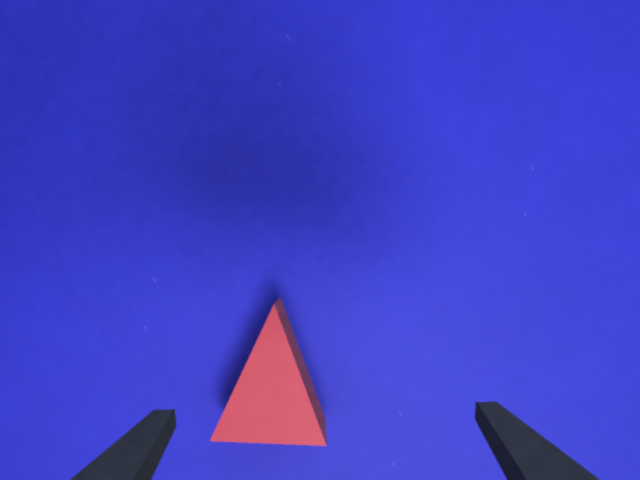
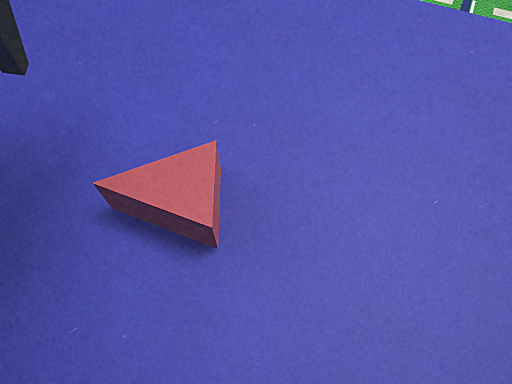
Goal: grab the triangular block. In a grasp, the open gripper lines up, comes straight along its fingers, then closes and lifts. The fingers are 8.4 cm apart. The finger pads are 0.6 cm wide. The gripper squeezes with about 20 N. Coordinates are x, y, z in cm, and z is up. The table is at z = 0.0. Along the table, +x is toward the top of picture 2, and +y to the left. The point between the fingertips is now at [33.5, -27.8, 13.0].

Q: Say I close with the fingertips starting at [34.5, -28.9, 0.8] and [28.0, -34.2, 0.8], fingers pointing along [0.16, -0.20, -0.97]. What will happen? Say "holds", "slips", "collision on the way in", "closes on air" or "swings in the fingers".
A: holds
